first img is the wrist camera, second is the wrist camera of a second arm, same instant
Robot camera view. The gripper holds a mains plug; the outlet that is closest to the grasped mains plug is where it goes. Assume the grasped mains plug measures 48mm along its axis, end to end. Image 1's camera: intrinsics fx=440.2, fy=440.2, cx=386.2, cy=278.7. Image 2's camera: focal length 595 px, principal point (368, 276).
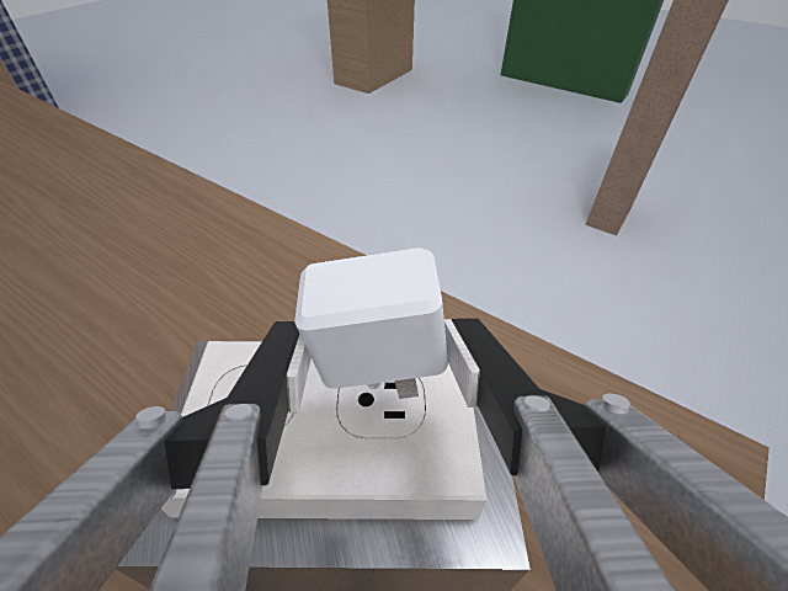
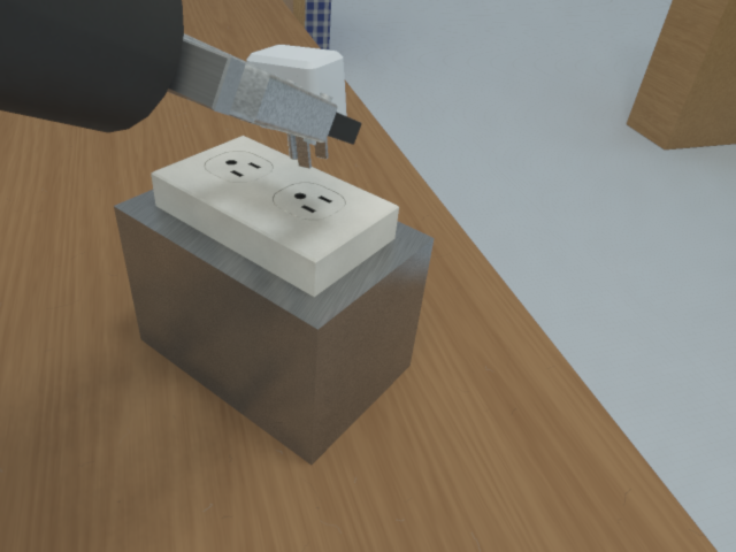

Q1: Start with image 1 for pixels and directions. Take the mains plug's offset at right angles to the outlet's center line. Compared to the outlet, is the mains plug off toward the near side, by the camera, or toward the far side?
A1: Toward the near side, 8.7 mm.

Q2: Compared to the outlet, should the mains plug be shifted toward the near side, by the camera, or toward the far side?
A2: Toward the far side, 8.7 mm.

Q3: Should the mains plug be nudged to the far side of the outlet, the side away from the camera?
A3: Yes

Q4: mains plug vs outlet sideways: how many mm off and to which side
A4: 3.9 mm, right

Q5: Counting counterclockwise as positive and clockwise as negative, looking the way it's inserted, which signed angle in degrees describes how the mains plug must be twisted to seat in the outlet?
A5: -3°

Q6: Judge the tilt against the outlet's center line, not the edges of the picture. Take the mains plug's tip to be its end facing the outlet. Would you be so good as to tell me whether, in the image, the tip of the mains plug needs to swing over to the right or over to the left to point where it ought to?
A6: It needs to swing 9° over to the left.
